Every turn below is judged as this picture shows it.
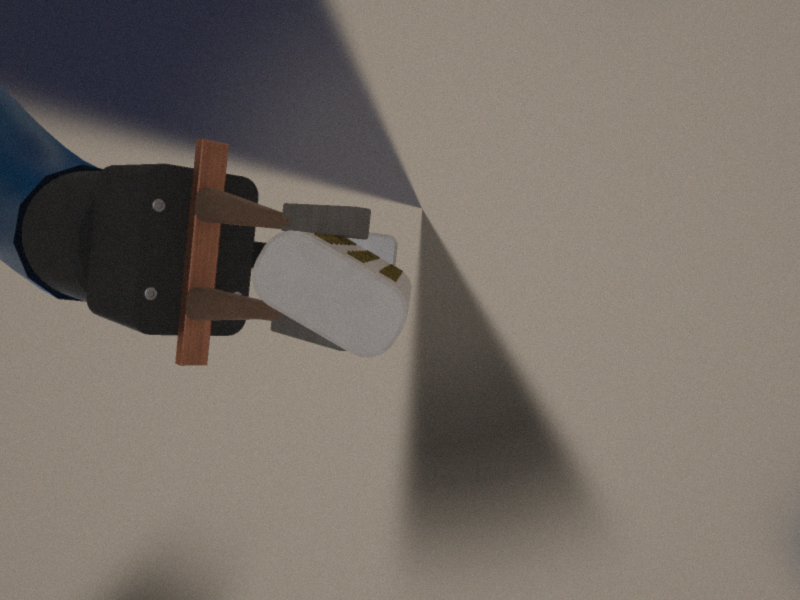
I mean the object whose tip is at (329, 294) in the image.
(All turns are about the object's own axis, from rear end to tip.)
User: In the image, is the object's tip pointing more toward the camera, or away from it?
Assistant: Toward
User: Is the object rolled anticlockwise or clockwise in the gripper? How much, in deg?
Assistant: Clockwise, 24°
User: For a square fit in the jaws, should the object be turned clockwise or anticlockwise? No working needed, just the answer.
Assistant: Anticlockwise
